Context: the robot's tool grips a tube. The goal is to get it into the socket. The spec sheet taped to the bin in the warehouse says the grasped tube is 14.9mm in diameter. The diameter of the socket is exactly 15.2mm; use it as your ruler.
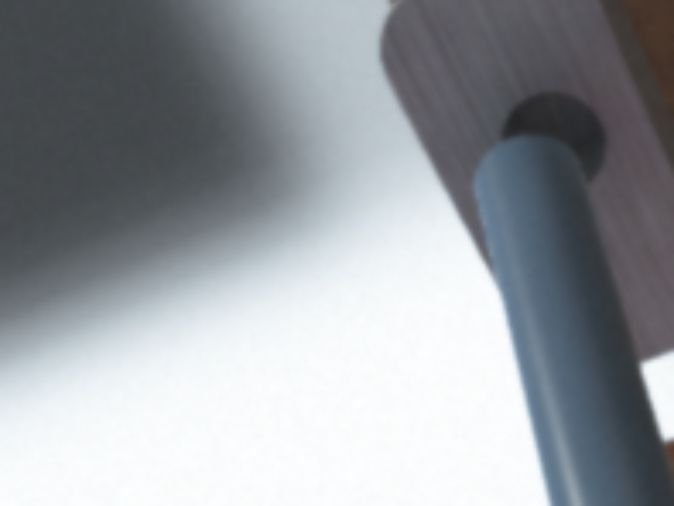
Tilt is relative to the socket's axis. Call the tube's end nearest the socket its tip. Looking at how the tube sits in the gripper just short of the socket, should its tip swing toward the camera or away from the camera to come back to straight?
Its tip should swing 14° away from the camera.
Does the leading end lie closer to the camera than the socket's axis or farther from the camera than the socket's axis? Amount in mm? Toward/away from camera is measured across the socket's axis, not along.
1.7 mm farther
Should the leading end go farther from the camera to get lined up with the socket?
no
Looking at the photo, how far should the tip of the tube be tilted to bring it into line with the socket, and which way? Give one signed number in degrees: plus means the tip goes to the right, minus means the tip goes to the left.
15°
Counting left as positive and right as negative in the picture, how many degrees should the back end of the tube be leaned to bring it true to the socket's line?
15°
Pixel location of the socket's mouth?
(553, 144)
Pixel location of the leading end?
(528, 180)
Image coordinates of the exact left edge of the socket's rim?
(501, 134)
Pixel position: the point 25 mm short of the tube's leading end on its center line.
(560, 299)
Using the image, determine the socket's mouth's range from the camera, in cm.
22.9 cm
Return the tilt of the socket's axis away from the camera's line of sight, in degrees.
19
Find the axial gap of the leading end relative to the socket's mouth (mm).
11.7
